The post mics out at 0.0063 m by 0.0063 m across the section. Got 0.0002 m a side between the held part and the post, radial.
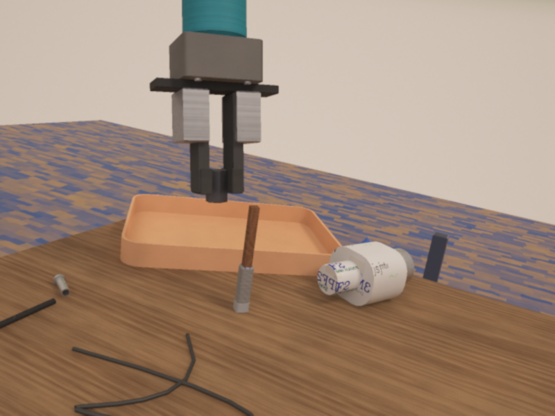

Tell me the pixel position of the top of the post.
(254, 206)
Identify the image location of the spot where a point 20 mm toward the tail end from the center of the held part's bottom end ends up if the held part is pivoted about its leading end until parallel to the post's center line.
(219, 174)
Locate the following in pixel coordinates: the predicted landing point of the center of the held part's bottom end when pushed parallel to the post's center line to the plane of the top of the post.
(216, 203)
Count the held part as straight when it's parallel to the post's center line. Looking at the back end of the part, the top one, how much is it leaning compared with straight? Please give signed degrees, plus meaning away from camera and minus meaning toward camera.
+7.1°
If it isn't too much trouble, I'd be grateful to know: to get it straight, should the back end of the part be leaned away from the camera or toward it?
Toward
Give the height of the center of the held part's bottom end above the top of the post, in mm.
1 mm
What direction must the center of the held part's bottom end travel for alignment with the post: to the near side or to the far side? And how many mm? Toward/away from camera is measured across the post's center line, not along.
Can't tell exactly from this view: somewhere between 0 mm and 11 mm to the far side. I'd look again from closer, or from another side.
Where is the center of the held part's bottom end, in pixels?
(216, 201)
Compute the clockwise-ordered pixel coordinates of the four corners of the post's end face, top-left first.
(248, 205), (257, 205), (260, 207), (251, 207)
